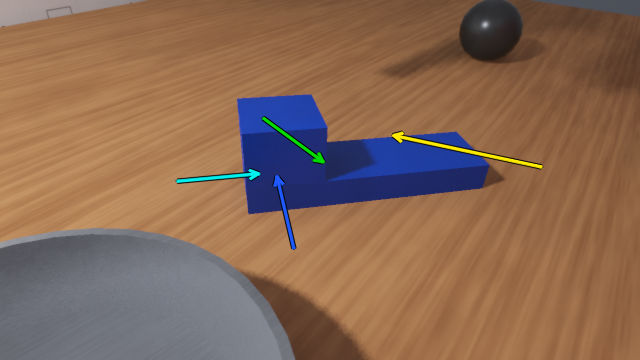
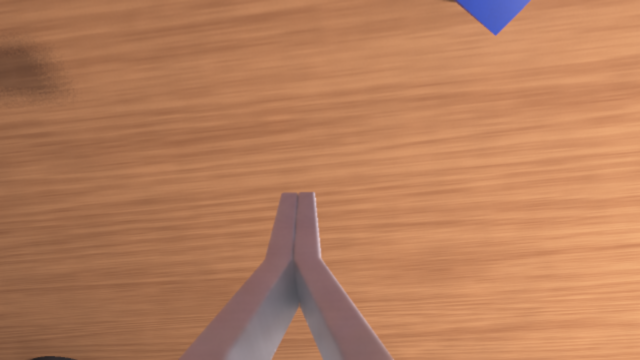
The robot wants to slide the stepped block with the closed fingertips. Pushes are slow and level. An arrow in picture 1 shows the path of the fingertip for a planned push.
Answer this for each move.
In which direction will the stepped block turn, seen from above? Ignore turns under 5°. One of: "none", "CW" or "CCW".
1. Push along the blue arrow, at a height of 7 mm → CW
